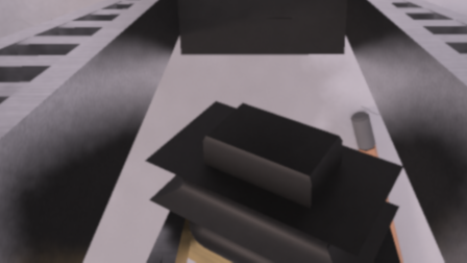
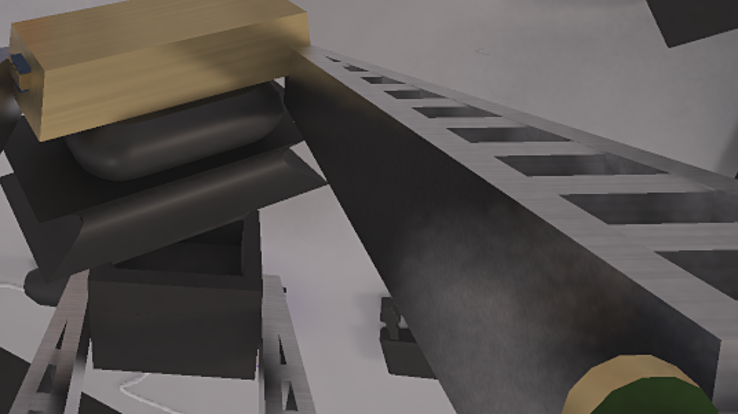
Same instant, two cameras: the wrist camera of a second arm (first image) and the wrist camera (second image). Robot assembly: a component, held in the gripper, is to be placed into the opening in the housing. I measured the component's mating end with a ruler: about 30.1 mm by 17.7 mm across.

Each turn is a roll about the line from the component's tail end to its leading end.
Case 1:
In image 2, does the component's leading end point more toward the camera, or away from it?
Away
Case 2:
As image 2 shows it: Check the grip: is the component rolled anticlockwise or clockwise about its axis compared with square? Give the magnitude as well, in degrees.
Anticlockwise, 25°
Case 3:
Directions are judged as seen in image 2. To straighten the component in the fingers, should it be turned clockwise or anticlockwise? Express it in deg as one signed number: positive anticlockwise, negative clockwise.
-25
